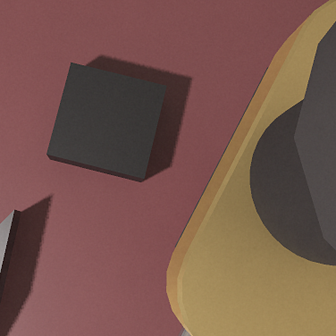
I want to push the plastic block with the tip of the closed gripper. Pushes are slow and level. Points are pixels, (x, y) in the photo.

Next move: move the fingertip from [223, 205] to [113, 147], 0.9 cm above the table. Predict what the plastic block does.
It slides, and turns clockwise by about 20° (seen from above).
